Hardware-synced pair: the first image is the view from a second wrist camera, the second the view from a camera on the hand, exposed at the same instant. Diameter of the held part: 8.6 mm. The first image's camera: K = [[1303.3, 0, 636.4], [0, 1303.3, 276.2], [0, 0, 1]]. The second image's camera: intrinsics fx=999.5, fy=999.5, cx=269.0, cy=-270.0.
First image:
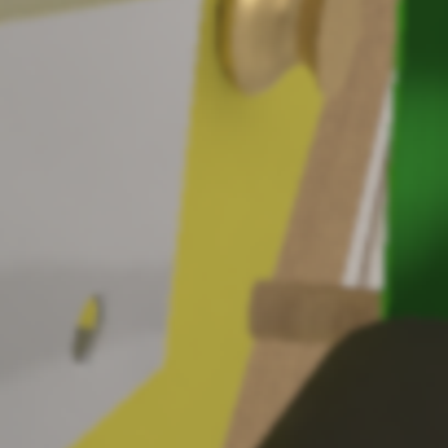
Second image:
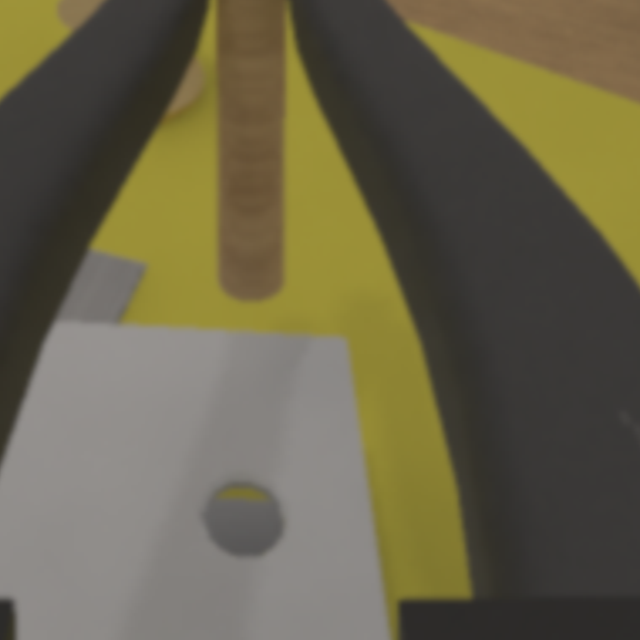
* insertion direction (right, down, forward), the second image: [-0.10, 0.98, 0.18]
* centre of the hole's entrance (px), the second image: [244, 513]
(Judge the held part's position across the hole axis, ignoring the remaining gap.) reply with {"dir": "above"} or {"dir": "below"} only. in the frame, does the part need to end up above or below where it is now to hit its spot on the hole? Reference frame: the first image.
{"dir": "below"}
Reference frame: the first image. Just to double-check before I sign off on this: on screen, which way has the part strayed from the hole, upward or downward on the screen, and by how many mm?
Upward, 7.2 mm
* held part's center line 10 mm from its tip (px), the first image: [327, 315]
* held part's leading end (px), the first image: [256, 308]
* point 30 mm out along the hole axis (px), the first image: [324, 377]
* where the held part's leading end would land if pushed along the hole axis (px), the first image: [150, 286]
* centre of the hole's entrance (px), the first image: [91, 330]
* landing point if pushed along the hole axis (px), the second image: [240, 380]
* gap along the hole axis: 15.1 mm
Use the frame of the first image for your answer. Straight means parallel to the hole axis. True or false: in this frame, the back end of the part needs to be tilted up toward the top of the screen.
False
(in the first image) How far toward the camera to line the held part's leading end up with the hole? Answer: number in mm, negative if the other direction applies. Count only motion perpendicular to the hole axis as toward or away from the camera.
16.9
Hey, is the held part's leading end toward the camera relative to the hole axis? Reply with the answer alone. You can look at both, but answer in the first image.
no
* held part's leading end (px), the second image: [251, 278]
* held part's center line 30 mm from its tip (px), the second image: [251, 57]
